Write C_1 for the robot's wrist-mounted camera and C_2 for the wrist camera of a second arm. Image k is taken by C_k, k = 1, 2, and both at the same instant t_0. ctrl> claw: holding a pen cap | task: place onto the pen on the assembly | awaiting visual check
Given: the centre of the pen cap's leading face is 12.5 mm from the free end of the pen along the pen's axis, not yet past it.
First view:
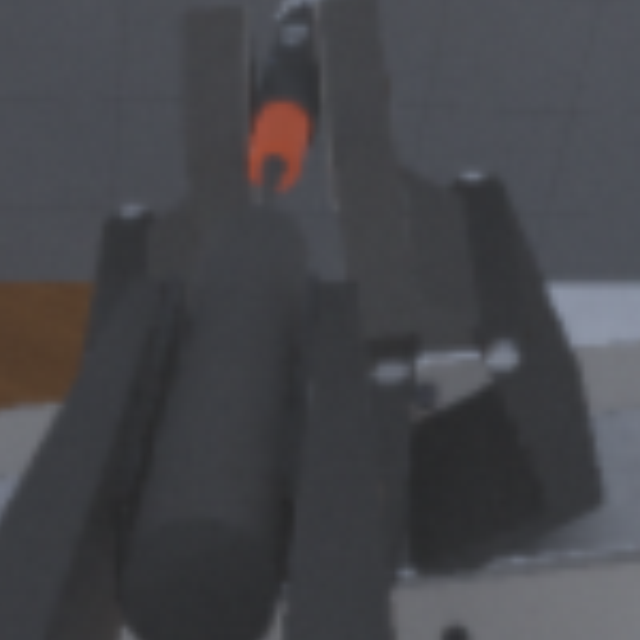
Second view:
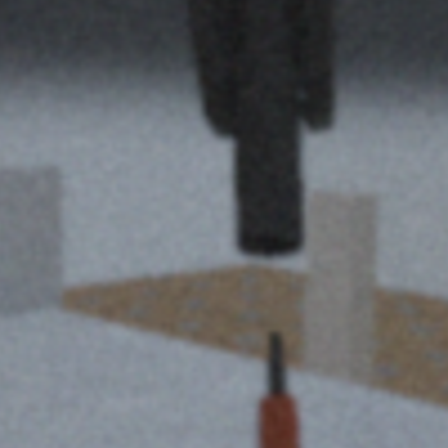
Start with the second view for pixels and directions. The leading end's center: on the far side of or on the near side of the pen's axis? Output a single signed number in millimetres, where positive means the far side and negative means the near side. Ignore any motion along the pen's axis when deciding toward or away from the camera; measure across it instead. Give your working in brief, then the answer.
The second view: leading end at [270, 247], pen at [275, 333]
The first view: leading end at [256, 254], pen at [267, 196]
Let g be the gap along the axis, d the offset away from the second view's camera, and s the offset to the right in the second view
s ≈ -0.2 mm
In the second view it looks 12.4 mm out along the axis: 0.96 g - 0.27 d = 12.4
In the first view it looks 5.5 mm out along the axis: 0.34 g - 0.89 d - 0.3 s = 5.5
Solving: g = 12.5 mm, d = -1.3 mm
Answer: -1.3
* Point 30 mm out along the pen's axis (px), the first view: [241, 314]
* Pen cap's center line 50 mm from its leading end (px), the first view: [210, 531]
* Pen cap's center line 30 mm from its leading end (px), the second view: [266, 60]
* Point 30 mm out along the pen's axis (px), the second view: [267, 140]
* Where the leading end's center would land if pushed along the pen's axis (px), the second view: [273, 331]
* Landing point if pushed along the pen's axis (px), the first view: [266, 209]
